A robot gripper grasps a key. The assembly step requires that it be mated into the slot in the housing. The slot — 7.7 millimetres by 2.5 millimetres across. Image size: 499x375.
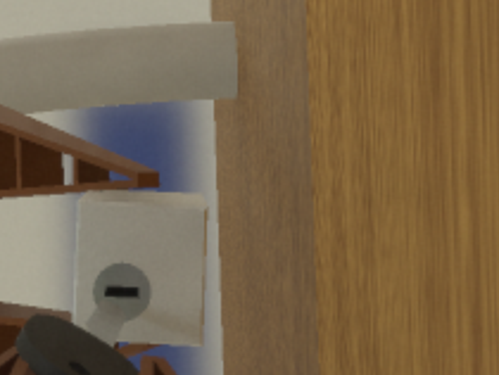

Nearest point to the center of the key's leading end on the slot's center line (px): (120,297)
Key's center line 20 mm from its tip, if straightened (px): (104,332)
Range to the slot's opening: 19.0 cm
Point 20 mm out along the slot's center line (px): (116,313)
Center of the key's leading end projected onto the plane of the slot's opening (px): (113,301)
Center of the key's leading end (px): (112,307)

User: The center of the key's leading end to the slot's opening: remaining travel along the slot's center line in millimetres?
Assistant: Unclear from nearly end-on: probably 0 to 11 mm. A side view would settle it.

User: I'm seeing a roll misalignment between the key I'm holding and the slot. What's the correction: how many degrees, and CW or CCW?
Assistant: 28° CCW

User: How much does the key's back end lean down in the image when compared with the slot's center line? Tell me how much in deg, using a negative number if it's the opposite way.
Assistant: 0

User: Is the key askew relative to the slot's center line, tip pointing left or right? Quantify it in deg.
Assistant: Right, 3 degrees

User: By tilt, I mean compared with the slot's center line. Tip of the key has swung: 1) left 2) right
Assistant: 2

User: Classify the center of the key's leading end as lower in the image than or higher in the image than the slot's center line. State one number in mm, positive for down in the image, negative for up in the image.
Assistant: 2

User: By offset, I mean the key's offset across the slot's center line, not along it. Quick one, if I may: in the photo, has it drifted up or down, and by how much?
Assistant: Down, 2 mm
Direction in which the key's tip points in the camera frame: [0.12, 0.04, 0.99]
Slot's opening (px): (122,292)
